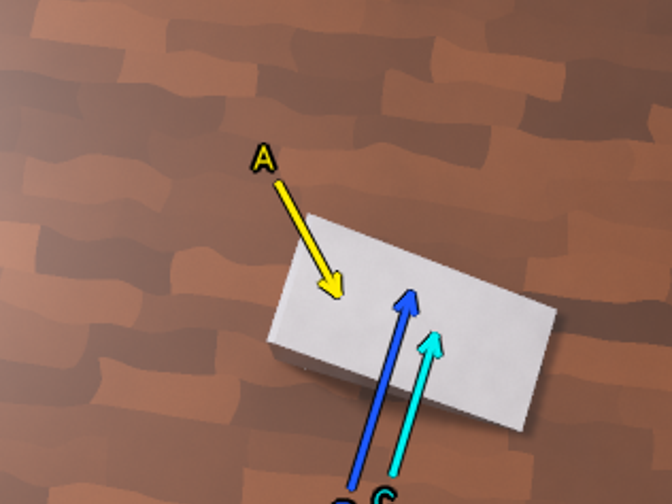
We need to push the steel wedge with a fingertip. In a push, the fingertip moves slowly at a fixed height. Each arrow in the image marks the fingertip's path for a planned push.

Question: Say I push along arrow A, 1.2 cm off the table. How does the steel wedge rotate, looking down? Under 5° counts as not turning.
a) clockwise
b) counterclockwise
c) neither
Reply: b

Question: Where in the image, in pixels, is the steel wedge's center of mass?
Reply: (382, 319)

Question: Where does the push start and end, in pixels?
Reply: From (278, 183) to (337, 294)
